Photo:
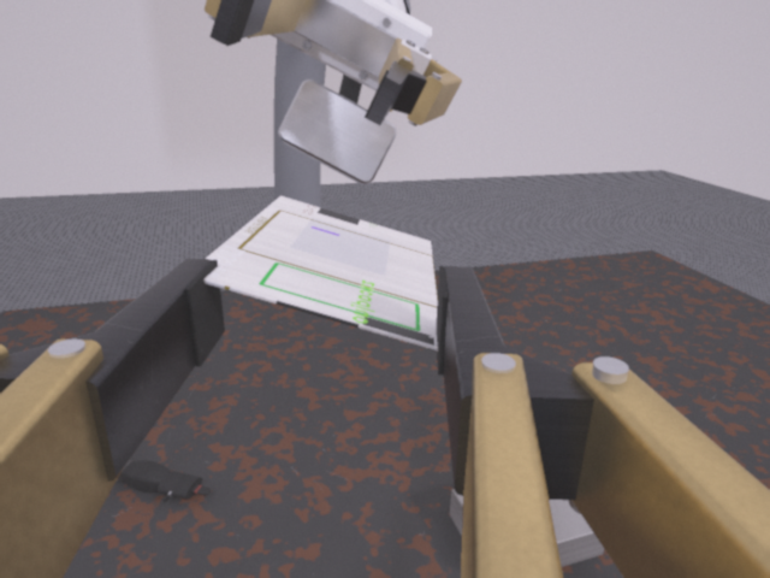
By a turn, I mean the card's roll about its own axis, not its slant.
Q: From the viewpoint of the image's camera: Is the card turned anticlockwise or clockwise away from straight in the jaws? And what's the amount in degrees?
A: Clockwise, 16 deg
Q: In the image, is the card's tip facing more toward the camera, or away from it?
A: Away
